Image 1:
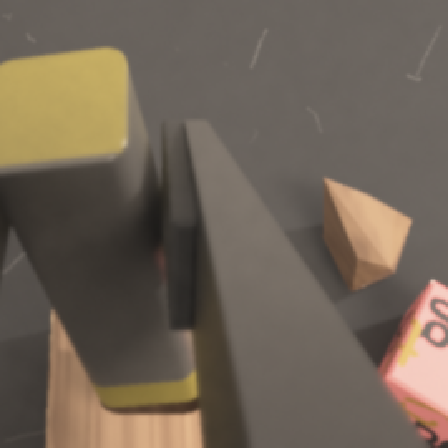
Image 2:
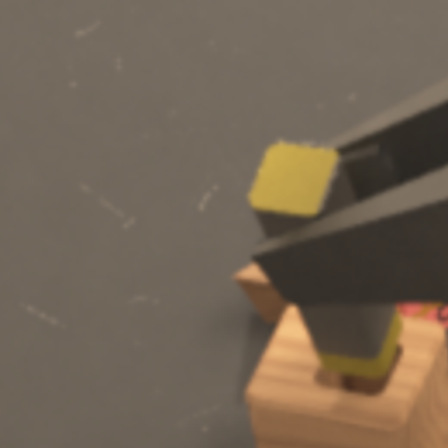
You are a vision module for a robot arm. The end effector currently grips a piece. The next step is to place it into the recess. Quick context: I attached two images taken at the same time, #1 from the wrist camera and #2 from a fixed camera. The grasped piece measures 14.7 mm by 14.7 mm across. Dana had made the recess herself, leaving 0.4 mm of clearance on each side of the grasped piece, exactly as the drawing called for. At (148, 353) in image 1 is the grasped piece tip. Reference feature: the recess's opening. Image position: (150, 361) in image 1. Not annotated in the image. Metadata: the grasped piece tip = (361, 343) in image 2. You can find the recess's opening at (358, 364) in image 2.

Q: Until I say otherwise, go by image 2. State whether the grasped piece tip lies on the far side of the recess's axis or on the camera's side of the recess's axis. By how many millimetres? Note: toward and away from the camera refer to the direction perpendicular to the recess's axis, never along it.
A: camera's side, 1.2 mm

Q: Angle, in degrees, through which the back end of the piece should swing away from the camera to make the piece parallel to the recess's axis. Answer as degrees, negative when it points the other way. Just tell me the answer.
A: 9

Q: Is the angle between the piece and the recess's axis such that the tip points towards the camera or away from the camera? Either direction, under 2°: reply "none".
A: away

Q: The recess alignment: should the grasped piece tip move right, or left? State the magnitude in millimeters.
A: left, 1.3 mm

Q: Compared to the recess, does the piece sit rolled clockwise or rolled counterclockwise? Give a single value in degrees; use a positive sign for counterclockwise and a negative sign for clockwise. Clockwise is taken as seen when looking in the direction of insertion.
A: 0

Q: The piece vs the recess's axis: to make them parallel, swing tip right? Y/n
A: no

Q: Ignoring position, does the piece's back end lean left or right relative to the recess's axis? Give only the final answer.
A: left

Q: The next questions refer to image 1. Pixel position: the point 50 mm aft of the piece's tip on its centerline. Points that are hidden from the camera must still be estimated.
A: (65, 136)

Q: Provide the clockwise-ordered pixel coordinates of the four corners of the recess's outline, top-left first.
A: (98, 311), (200, 311), (207, 414), (97, 414)

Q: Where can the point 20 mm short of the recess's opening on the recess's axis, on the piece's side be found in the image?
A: (154, 300)

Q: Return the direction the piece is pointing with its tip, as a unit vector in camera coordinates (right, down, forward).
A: [0.20, 0.67, 0.72]

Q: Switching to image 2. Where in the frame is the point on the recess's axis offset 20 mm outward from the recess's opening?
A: (347, 293)

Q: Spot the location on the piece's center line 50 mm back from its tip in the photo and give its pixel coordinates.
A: (300, 194)

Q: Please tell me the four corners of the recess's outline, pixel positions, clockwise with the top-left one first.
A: (335, 330), (407, 343), (382, 398), (309, 384)

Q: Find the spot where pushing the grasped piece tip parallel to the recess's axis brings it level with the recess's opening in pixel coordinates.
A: (365, 367)

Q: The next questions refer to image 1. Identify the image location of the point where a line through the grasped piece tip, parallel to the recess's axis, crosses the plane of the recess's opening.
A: (147, 372)

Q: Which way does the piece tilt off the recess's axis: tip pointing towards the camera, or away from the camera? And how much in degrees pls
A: towards, 2°

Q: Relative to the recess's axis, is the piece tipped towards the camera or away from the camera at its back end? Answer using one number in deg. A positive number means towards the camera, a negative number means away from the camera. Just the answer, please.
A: -2
